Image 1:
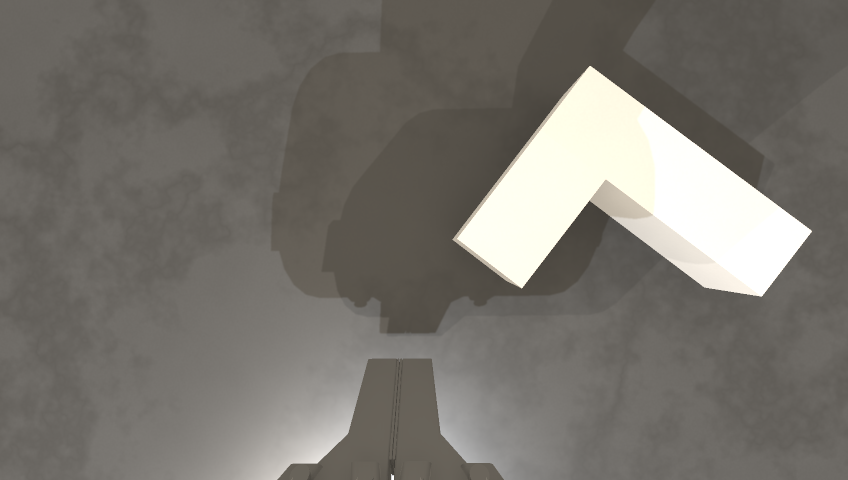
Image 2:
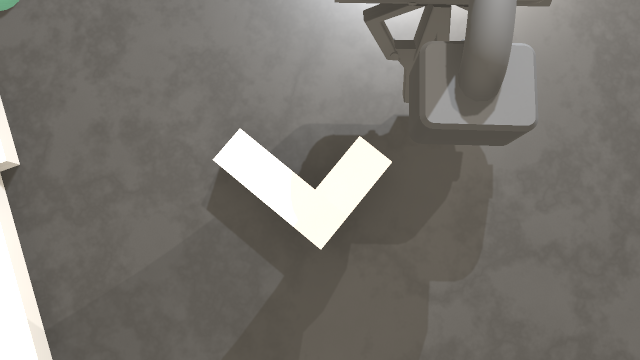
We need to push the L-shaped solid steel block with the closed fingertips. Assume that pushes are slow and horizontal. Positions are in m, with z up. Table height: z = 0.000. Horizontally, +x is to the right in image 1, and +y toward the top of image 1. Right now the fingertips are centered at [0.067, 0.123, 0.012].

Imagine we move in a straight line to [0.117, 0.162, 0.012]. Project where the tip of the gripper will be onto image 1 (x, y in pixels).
[553, 247]

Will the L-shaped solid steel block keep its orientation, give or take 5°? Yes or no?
Yes
